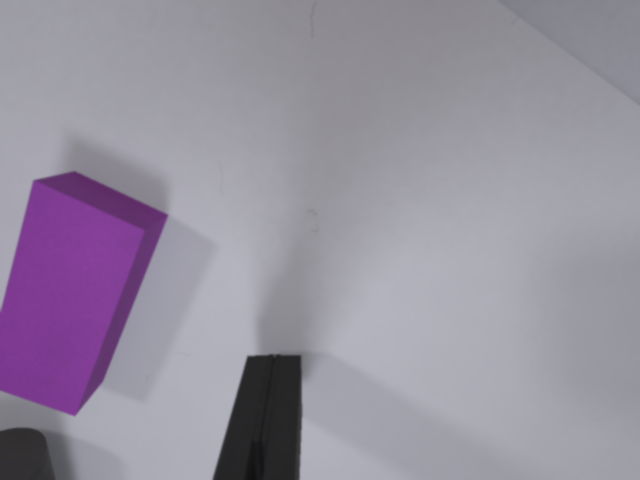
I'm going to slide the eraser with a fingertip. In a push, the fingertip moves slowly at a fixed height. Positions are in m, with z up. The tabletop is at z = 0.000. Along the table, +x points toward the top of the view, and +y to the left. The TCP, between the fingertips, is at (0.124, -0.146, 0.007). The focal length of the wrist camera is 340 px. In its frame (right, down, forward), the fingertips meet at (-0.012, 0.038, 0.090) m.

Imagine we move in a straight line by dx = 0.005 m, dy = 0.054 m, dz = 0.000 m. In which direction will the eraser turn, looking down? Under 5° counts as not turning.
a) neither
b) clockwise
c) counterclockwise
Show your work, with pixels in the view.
The push goes from (276, 383) to (63, 369).
In the view, it goes mostly left.
The center of mass is at (74, 300).
The push's line passes below the center of mass.
Pushing left, below the center of mass, turns it clockwise.
Answer: b

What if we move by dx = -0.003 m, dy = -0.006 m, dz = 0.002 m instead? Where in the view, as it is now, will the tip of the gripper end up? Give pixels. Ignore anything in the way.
(299, 396)

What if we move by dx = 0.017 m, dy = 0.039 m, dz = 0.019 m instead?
(55, 387)
